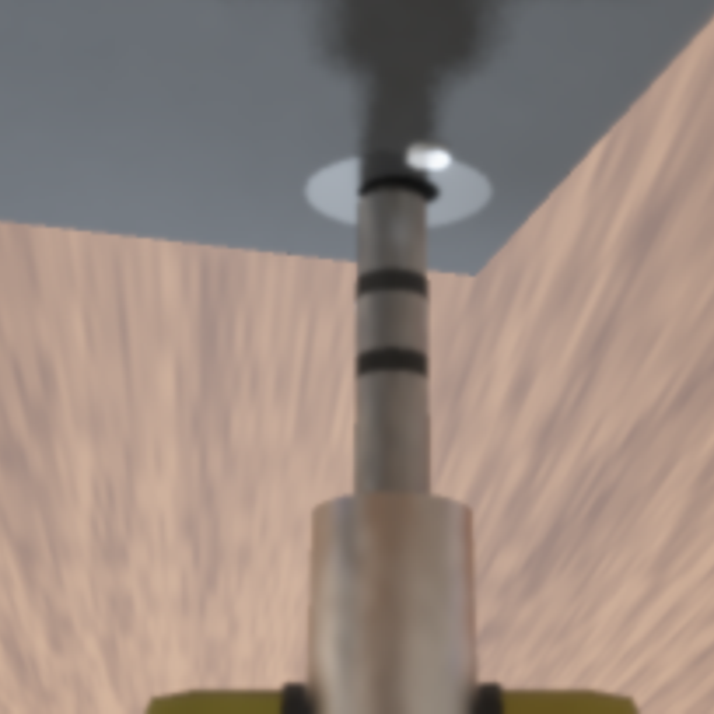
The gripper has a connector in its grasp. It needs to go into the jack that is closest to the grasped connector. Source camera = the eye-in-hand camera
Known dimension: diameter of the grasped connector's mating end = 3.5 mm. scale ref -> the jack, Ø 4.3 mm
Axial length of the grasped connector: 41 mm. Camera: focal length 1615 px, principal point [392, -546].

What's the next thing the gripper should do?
It's lined up and straight, so slide it straight in.
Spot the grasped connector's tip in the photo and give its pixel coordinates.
[392, 194]
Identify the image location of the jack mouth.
[398, 191]
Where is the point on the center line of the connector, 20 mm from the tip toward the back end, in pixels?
[391, 680]
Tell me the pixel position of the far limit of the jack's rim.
[398, 208]
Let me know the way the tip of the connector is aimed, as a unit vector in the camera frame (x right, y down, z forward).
[0.00, -0.69, 0.72]
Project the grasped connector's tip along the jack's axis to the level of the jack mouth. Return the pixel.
[392, 191]
